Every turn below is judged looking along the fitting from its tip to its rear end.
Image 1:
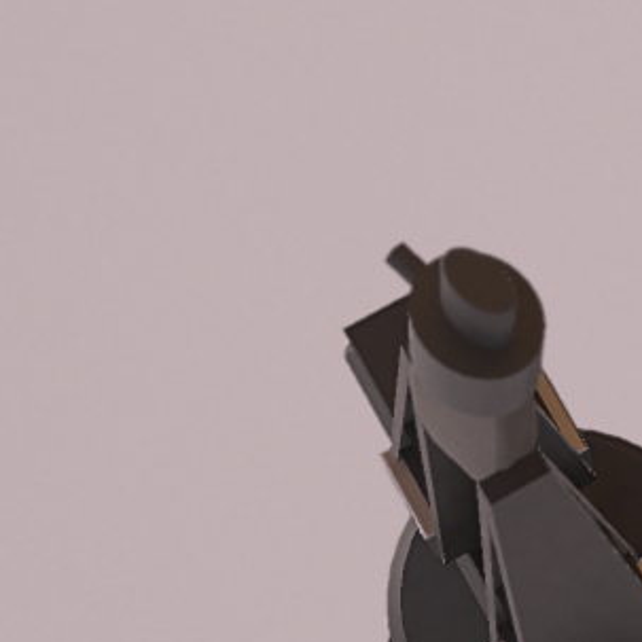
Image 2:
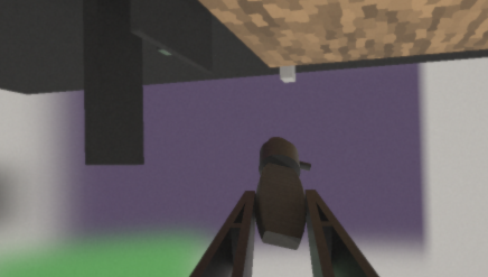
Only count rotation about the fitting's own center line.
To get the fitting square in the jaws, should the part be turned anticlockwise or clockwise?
clockwise
